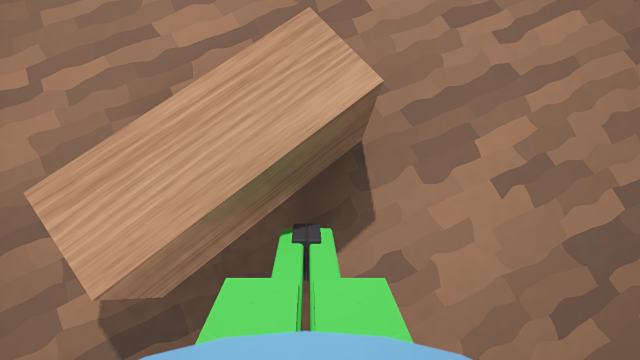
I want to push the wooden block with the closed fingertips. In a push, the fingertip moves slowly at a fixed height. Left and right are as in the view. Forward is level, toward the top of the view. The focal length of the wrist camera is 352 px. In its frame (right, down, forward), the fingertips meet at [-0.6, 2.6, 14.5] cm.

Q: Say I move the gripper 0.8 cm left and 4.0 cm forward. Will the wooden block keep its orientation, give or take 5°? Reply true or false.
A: false
